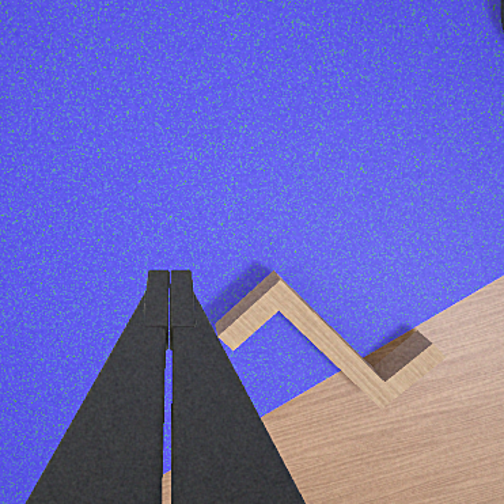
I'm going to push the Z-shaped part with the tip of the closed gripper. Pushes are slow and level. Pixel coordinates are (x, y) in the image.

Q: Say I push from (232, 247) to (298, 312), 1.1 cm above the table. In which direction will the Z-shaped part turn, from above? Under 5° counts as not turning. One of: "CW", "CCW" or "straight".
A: straight
